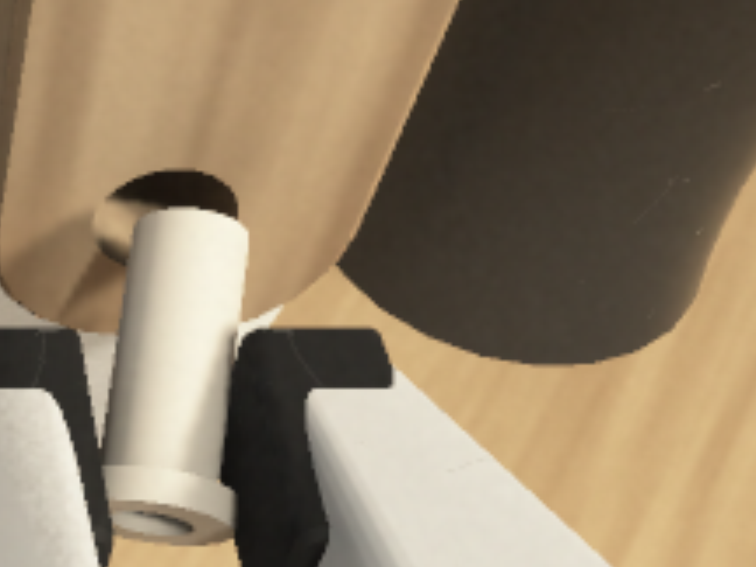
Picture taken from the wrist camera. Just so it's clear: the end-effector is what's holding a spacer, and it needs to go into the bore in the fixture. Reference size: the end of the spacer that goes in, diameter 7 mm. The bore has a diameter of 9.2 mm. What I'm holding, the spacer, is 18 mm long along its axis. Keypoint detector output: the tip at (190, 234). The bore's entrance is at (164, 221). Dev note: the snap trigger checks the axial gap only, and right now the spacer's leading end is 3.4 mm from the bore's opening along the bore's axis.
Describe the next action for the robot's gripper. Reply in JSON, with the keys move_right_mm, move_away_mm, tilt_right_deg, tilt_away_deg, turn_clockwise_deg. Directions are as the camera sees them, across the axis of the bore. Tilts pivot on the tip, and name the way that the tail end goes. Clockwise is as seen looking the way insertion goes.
{"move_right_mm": -1.4, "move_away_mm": 2.1, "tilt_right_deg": 16, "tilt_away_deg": -15, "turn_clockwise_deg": 0}
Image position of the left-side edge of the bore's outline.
(93, 237)
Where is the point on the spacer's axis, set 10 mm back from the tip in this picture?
(169, 387)
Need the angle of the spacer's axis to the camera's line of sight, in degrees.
64
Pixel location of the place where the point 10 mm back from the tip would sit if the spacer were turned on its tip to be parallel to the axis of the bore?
(216, 363)
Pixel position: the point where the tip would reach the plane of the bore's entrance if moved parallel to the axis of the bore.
(182, 194)
